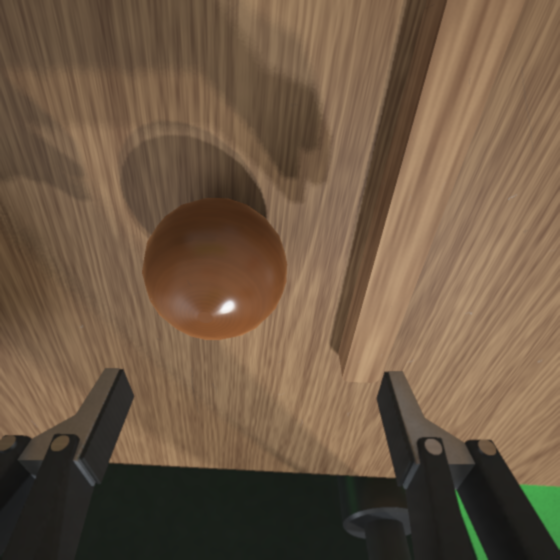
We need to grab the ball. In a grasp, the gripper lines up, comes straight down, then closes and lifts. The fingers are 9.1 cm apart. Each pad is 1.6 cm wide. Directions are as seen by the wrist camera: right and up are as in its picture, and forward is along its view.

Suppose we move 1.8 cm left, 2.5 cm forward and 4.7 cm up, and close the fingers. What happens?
It's held firmly, and lifts cleanly.

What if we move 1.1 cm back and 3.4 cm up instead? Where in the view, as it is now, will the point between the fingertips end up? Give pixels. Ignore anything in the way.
(252, 289)

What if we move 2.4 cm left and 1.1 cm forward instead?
(196, 375)
